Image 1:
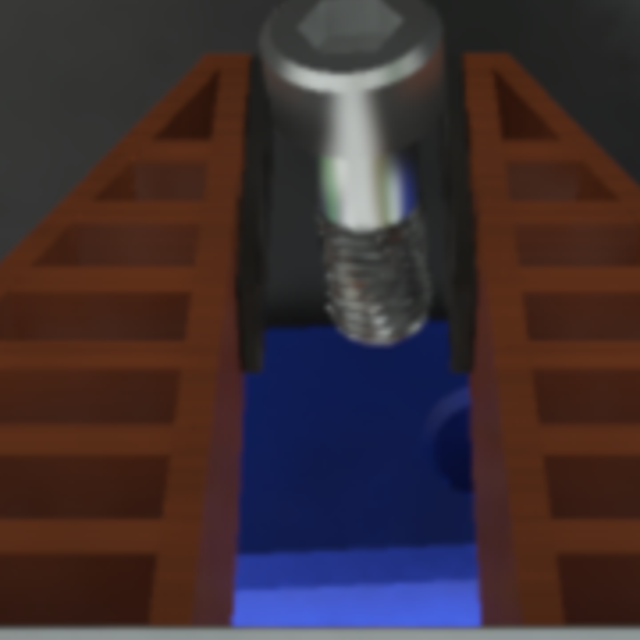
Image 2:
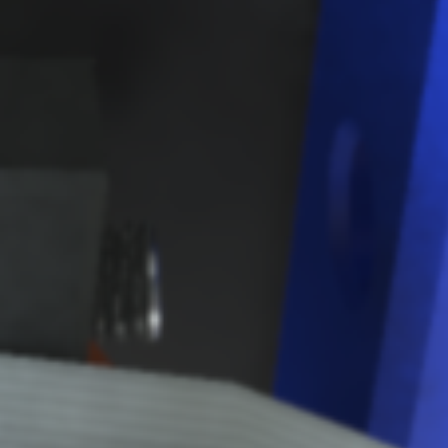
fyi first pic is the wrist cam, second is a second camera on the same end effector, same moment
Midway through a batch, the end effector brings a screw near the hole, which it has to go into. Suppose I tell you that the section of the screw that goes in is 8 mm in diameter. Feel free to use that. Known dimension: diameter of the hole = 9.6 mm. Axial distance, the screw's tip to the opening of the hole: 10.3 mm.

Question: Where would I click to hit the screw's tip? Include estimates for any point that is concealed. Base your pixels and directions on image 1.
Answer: (381, 308)
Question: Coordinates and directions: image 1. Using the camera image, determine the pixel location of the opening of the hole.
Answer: (495, 440)
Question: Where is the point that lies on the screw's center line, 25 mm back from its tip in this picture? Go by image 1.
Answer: (353, 53)
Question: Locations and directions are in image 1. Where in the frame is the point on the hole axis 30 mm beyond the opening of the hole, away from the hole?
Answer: (498, 161)
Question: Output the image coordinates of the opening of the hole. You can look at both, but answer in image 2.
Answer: (350, 216)
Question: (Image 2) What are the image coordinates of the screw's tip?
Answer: (153, 280)
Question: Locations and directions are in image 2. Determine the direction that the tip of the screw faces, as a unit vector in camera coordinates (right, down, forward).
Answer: [1.00, -0.05, -0.06]
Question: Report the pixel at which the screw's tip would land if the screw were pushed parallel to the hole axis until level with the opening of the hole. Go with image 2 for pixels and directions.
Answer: (318, 274)
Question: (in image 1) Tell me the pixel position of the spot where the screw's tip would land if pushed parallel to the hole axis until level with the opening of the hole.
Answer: (385, 395)
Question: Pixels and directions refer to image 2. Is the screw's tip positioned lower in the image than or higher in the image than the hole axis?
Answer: lower
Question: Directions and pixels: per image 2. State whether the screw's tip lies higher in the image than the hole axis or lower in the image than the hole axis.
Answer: lower
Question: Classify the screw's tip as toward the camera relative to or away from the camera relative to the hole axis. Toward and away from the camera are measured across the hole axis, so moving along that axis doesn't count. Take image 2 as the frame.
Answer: away
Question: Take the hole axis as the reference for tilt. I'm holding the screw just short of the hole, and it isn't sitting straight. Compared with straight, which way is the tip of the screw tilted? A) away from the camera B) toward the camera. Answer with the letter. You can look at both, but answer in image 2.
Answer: B
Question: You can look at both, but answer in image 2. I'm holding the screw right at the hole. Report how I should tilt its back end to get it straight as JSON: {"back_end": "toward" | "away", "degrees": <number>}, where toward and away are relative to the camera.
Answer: {"back_end": "toward", "degrees": 3}
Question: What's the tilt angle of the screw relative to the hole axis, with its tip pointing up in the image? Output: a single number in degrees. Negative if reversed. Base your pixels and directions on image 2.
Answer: +1
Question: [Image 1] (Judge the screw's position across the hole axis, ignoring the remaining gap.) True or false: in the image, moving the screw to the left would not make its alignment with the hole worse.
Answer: False
